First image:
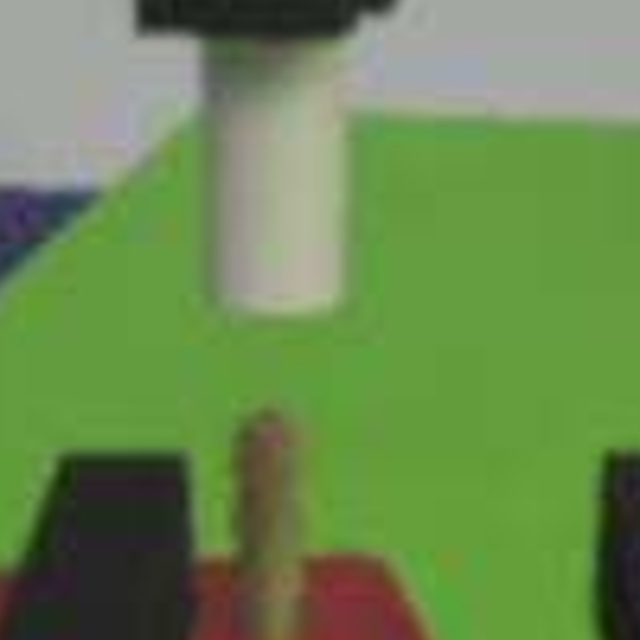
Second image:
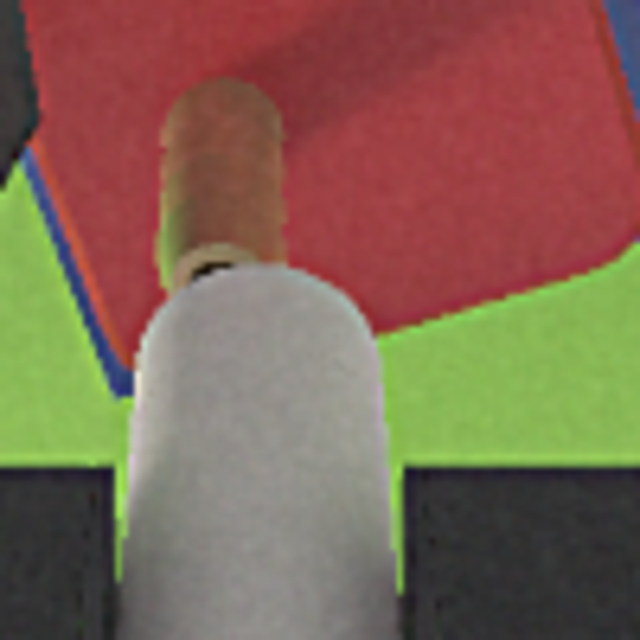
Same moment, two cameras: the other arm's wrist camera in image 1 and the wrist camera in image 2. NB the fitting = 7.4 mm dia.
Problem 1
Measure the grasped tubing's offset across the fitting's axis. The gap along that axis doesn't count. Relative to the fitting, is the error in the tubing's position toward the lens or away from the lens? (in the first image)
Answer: Away from the lens
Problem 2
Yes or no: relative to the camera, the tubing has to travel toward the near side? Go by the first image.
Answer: Yes
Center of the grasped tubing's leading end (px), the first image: [272, 300]
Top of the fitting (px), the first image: [267, 416]
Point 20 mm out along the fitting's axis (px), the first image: [267, 202]
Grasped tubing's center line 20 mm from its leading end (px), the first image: [273, 78]
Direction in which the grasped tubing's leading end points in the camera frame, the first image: [-0.03, 0.94, 0.35]
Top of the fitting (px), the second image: [219, 291]
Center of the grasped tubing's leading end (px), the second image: [258, 374]
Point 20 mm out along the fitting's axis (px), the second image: [215, 454]
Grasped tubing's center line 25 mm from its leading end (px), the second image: [258, 608]
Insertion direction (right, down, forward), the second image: [0.00, -0.47, 0.88]
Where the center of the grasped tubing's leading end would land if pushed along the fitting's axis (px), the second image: [258, 292]
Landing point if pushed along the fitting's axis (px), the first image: [272, 409]
